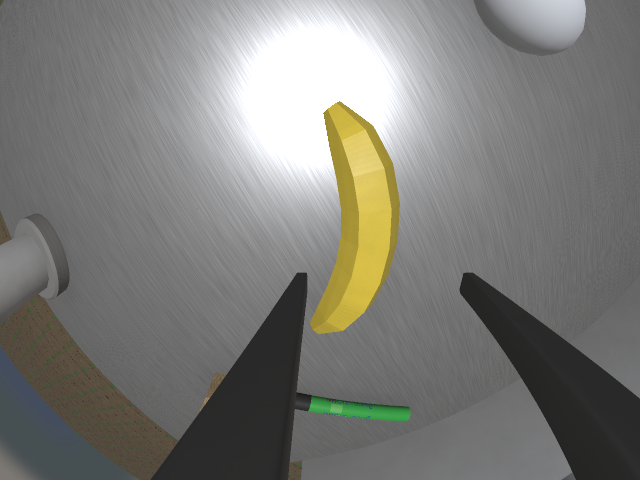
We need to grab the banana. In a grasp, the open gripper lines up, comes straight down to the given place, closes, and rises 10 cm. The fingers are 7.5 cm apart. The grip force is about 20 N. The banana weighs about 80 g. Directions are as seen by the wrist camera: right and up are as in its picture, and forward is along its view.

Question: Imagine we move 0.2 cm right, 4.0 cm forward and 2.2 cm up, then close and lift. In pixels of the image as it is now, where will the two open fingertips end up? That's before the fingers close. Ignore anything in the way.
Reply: [314, 235] and [434, 237]

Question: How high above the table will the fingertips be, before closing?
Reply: 0.8 cm

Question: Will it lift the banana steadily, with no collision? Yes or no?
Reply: Yes

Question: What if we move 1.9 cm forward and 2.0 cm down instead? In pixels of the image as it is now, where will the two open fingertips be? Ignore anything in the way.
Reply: [309, 314] and [442, 312]

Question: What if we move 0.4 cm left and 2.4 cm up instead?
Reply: [298, 229] and [455, 233]

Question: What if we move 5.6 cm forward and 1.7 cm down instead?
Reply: [311, 294] and [420, 294]

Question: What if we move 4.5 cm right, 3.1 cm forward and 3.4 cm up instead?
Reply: [388, 214] and [495, 219]

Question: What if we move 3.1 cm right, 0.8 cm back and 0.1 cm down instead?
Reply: [380, 287] and [518, 282]

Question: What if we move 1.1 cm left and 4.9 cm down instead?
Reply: [285, 378] and [432, 374]

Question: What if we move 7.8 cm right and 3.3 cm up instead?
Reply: [466, 211] and [560, 219]

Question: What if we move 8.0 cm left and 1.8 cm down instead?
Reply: [155, 310] and [296, 323]
